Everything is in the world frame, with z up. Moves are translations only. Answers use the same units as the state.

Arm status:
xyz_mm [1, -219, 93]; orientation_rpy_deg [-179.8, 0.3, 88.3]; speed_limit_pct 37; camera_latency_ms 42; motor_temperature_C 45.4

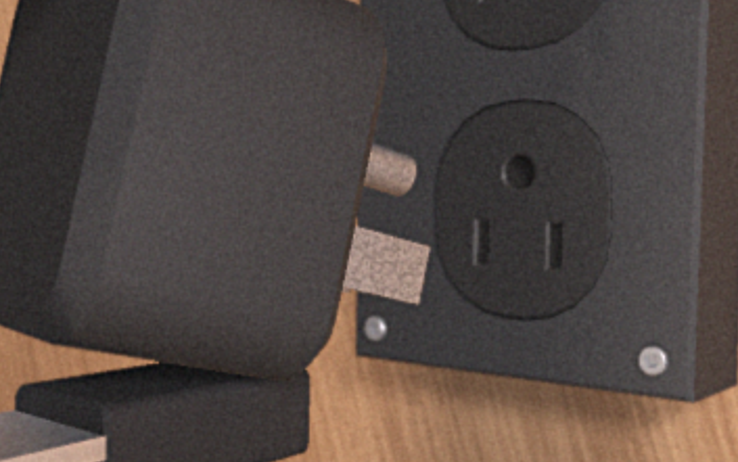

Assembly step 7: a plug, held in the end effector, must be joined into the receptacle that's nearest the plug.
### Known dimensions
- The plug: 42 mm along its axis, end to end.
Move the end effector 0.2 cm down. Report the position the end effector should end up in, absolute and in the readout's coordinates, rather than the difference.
[1, -219, 91]
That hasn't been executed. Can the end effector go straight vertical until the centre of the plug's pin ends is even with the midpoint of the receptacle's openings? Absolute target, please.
[1, -219, 49]
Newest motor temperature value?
45.4 C
